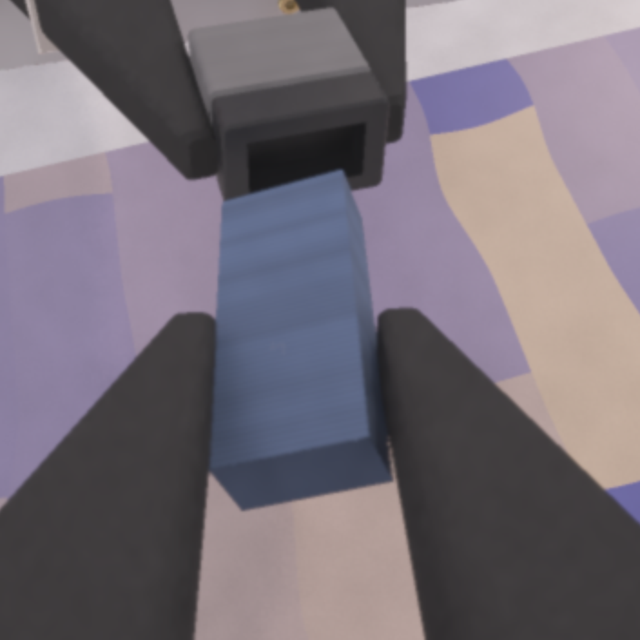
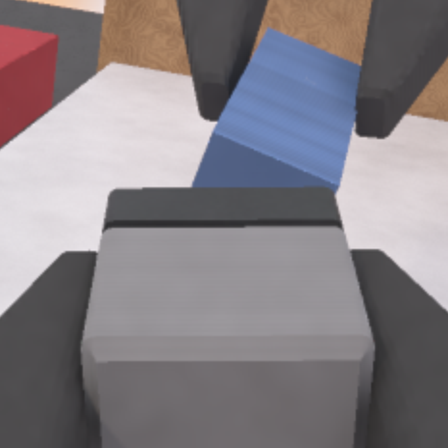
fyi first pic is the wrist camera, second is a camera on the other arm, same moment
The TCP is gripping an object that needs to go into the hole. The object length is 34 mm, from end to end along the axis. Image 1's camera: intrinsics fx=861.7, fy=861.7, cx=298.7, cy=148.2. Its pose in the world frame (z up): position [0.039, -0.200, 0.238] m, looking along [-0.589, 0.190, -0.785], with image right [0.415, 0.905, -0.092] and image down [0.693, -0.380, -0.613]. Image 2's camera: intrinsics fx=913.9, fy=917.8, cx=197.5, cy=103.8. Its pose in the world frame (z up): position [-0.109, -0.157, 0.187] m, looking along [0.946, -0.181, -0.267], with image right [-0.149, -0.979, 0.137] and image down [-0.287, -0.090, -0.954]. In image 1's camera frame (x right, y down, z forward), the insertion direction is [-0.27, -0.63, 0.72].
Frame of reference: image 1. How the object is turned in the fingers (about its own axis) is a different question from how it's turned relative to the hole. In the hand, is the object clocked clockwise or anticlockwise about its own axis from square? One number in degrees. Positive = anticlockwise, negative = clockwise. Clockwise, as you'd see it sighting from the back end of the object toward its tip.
19

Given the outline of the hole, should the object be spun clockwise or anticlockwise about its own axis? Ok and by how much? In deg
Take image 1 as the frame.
clockwise, 19°

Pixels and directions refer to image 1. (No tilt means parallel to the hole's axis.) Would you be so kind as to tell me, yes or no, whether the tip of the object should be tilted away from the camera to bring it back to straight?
No

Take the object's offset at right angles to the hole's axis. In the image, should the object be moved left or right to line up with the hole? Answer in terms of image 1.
Right

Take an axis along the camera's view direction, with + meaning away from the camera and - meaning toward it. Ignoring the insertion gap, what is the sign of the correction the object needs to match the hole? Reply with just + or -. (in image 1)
+

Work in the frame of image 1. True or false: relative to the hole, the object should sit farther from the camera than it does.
True

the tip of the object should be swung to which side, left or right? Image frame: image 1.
left

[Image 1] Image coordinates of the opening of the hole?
(307, 159)

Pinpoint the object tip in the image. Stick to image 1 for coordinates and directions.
(292, 209)

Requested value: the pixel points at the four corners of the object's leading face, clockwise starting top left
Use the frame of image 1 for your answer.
(221, 202), (342, 169), (362, 217), (247, 247)

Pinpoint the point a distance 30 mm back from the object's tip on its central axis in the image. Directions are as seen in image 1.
(300, 436)

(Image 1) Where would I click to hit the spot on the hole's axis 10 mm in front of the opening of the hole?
(330, 212)

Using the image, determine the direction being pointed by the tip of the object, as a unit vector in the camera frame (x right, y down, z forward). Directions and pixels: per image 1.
[-0.03, -0.66, 0.75]

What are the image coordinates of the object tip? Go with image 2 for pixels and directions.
(262, 189)

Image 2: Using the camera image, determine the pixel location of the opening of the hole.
(221, 253)

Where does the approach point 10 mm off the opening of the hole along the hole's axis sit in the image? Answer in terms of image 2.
(219, 202)

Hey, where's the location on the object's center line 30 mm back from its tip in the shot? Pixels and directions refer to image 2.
(302, 83)

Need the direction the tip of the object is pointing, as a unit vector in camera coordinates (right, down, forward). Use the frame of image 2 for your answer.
[-0.25, 0.41, -0.88]

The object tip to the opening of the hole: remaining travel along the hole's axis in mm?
10.0 mm

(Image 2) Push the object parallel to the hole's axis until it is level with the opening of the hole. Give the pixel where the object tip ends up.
(268, 238)

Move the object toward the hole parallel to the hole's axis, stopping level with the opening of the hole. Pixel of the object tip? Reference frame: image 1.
(271, 156)
